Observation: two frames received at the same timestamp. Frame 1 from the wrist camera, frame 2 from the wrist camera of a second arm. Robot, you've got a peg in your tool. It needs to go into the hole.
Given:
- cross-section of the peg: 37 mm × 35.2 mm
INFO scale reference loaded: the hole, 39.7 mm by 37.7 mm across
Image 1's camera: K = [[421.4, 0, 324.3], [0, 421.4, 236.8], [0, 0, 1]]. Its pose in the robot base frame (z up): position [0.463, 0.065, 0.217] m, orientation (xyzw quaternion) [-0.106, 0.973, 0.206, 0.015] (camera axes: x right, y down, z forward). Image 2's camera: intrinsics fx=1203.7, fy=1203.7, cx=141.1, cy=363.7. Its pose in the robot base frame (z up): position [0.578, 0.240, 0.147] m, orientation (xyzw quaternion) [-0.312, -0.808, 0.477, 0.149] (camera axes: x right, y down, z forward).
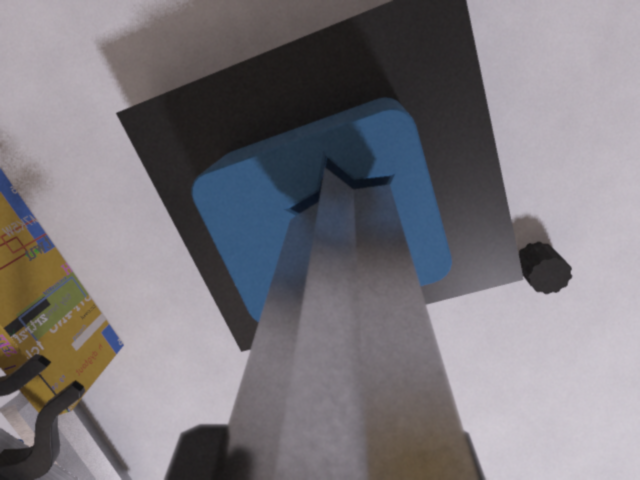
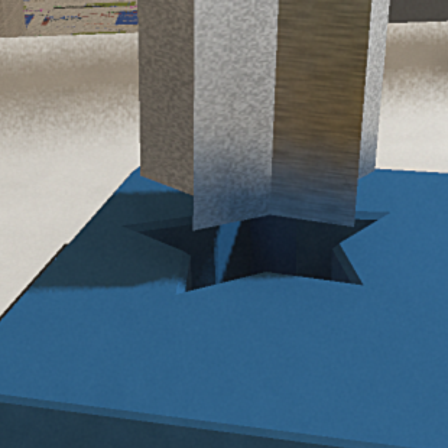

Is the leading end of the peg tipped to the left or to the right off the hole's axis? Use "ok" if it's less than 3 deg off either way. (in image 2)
ok
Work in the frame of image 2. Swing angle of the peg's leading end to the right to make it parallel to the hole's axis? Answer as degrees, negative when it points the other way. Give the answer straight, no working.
2
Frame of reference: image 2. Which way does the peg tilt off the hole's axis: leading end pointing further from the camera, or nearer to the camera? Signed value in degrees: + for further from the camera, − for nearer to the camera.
0
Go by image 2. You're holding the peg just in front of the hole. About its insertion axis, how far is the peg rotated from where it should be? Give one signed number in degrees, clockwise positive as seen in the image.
-2°
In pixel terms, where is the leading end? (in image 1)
(344, 217)
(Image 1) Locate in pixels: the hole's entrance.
(344, 208)
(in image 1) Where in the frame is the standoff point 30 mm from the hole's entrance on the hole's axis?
(341, 241)
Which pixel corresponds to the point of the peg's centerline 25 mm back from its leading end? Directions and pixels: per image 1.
(344, 249)
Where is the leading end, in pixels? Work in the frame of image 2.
(261, 187)
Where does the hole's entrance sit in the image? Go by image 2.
(259, 236)
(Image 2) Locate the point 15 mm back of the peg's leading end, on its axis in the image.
(265, 91)
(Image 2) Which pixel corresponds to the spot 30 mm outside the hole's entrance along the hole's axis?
(257, 45)
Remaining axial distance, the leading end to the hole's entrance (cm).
0.82 cm
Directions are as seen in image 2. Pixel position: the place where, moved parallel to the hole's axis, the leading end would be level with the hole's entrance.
(262, 236)
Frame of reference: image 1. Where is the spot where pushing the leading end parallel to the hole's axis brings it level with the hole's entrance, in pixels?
(345, 209)
